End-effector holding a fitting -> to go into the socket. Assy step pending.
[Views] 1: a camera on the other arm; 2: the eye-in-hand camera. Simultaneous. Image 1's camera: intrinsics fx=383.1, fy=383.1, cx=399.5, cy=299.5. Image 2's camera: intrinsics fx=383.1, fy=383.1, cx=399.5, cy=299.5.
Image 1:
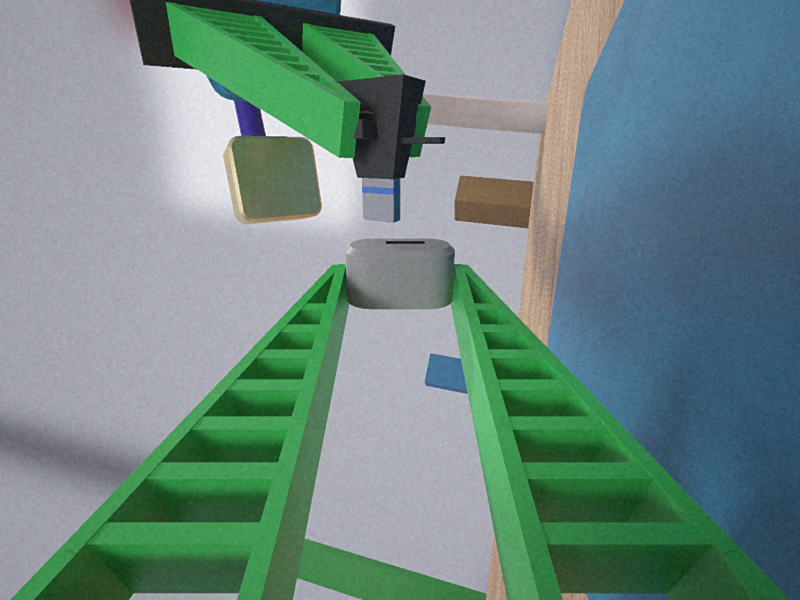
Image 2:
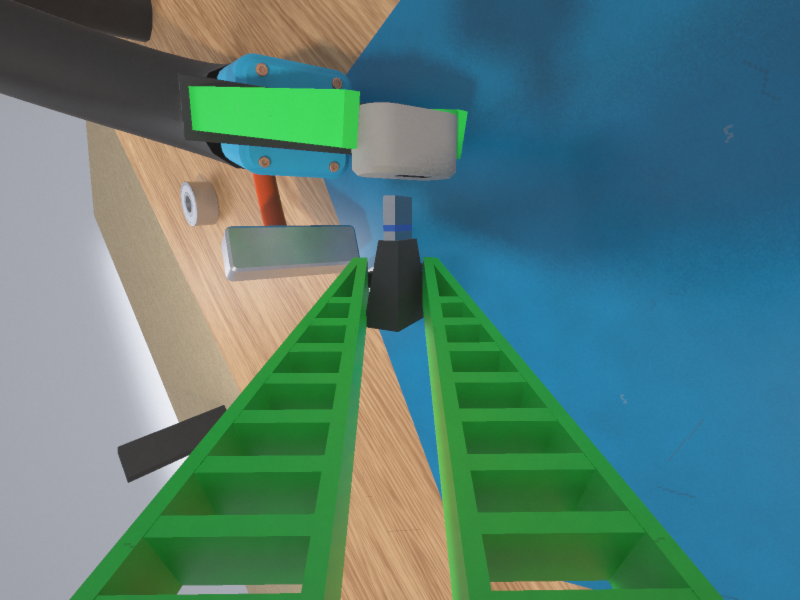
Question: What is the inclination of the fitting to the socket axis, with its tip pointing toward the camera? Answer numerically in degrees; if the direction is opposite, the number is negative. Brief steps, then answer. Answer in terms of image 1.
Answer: If it were straight, the fitting would be seen about 80° from end-on
It's seen about 80° from end-on
Its back end leans 80 - 80 = 0°
=> 0

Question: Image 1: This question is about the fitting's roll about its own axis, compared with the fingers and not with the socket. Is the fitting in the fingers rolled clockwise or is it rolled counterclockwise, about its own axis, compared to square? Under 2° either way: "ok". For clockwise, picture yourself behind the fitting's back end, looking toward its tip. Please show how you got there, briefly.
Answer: Across its tip, its midline runs from [367, 218] to [396, 221]
Square in the fingers, that would run from [373, 217] to [389, 223]
So it's rolled about 28° counterclockwise
=> Counterclockwise

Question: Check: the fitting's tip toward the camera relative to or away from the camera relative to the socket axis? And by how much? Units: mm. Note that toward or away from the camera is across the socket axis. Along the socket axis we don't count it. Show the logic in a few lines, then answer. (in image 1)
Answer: Image 1: tip at [381, 220], socket at [405, 242]
Image 2: tip at [398, 196], socket at [413, 176]
Let g be the gap along the axis, d the offset away from image 1's camera, and s the offset to the right in image 1
s ≈ -6.6 mm
In image 1 it looks 6.1 mm out along the axis: 0.97 g + 0.23 d + 0.01 s = 6.1
In image 2 it looks -4.1 mm across the axis (right is positive): 0.53 d + 0.85 s = -4.1
Solving: g = 5.7 mm, d = 2.8 mm
=> Away, 2.8 mm

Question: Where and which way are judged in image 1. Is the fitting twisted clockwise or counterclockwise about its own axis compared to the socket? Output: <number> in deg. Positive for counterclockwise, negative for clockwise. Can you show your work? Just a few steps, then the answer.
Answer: Across its tip, its midline runs from [367, 218] to [396, 221]
Matched to the socket, that would run from [364, 220] to [398, 220]
So it's rolled about 32° clockwise
=> -32
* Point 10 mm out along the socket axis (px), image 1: [405, 206]
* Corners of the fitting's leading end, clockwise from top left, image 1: [364, 219], [370, 217], [399, 221], [392, 222]
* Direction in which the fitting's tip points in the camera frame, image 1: [0.00, 0.93, 0.37]
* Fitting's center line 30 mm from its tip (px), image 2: [398, 305]
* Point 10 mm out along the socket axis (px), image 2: [413, 213]
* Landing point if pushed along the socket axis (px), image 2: [398, 174]
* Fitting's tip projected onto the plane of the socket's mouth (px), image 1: [381, 240]
